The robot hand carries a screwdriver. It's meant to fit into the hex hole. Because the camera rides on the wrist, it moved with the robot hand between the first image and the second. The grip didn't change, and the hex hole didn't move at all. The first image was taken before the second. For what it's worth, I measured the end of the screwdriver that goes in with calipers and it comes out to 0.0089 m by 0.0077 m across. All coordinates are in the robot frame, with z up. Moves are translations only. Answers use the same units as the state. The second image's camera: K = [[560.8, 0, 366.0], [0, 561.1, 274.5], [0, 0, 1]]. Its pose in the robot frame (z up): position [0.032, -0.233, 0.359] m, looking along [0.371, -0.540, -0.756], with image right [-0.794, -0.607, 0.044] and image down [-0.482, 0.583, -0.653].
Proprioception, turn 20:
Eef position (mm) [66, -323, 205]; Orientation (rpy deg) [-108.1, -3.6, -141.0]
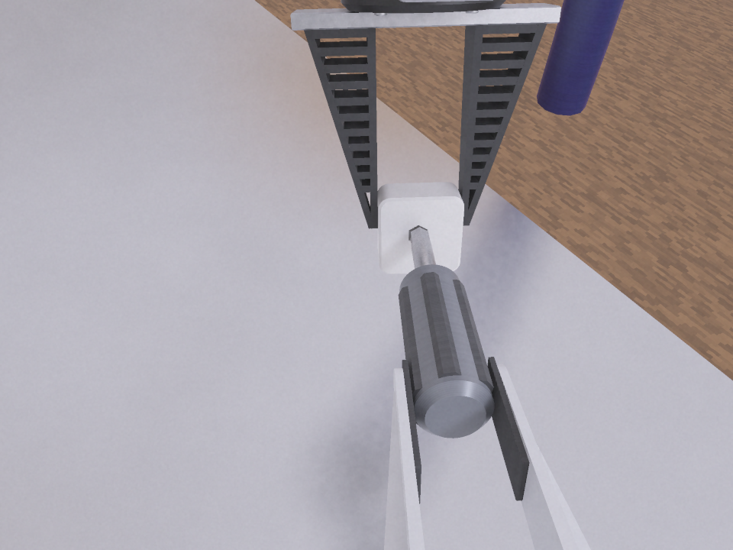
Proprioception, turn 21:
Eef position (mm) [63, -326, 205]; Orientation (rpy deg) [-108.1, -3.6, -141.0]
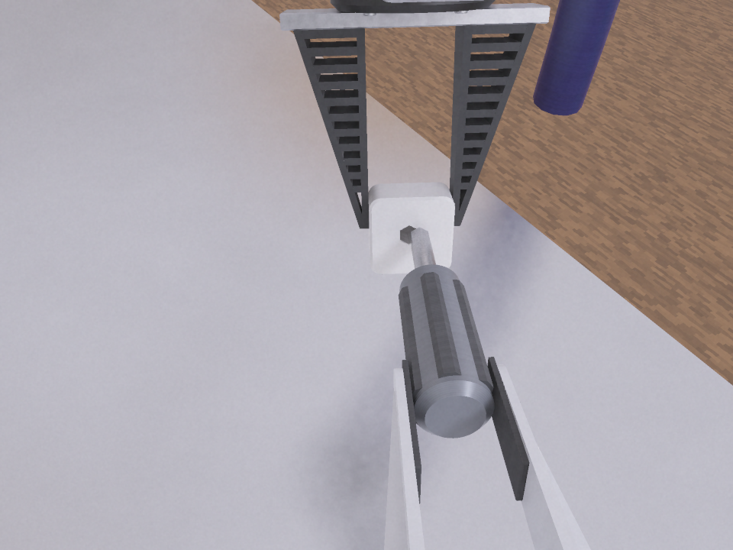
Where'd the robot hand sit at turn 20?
[66, -323, 205]
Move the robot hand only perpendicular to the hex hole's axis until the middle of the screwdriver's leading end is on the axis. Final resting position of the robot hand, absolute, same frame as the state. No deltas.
[66, -323, 205]
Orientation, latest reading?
[-108.1, -3.6, -141.0]
